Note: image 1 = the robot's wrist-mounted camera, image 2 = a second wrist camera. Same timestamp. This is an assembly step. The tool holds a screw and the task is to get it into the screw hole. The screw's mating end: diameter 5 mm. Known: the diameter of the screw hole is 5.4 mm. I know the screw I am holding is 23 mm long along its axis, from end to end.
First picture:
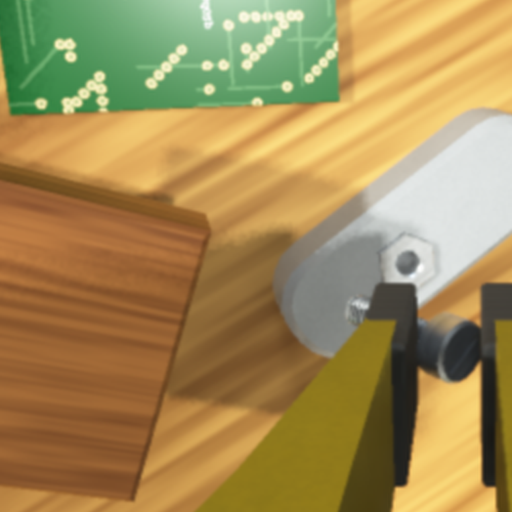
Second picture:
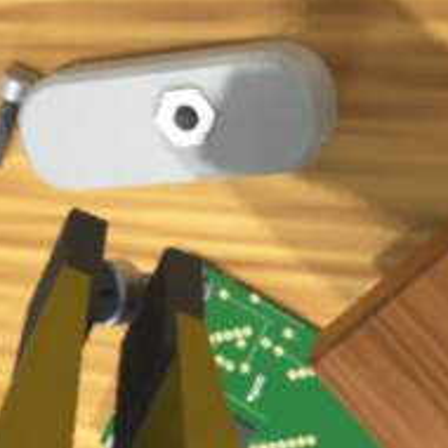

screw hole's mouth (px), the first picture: (408, 264)
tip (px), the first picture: (356, 309)
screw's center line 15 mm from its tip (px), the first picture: (423, 337)
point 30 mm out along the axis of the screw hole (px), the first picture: (454, 311)
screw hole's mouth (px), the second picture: (185, 118)
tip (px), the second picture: (200, 285)
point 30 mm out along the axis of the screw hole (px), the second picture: (135, 156)
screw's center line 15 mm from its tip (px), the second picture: (136, 289)
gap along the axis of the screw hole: 43.7 mm
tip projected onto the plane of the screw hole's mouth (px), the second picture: (262, 202)
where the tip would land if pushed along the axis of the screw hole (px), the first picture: (306, 237)

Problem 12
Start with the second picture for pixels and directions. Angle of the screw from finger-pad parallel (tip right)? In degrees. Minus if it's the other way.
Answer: 48

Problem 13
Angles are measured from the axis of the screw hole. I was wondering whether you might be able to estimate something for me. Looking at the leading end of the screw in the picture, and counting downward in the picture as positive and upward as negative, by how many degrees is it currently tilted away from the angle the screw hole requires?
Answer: +13°

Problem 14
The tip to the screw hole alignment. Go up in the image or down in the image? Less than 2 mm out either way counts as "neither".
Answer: up

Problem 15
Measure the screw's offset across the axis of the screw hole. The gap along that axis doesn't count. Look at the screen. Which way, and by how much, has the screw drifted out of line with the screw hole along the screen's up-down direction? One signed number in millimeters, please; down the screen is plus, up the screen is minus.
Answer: +15.6 mm

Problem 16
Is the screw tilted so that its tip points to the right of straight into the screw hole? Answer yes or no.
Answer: yes

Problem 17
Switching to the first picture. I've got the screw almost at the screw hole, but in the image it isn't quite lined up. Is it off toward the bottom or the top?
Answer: top

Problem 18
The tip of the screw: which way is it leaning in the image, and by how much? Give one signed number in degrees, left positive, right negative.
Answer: 28°

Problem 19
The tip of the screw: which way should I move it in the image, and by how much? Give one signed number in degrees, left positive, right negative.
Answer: -28°
